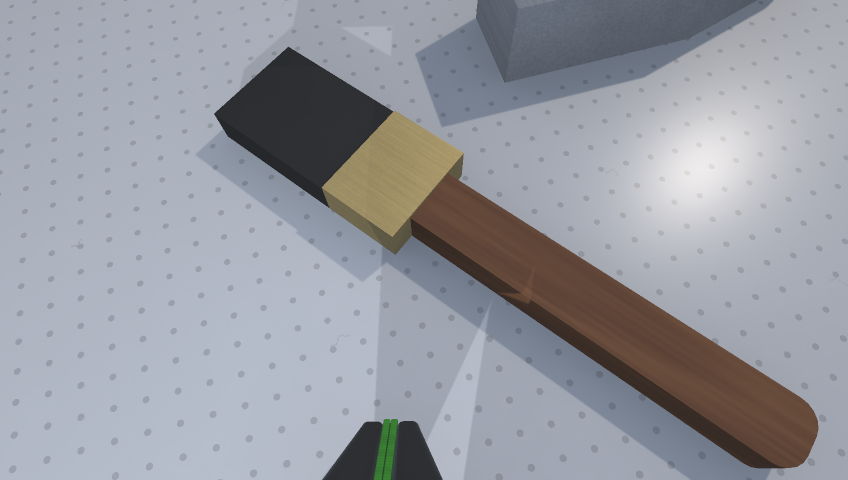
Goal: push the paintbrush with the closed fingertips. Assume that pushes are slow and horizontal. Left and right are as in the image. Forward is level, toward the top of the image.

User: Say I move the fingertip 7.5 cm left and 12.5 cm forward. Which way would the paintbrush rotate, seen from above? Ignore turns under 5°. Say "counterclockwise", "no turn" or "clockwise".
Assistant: no turn

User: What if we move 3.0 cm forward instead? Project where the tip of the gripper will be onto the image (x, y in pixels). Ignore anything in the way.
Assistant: [394, 327]
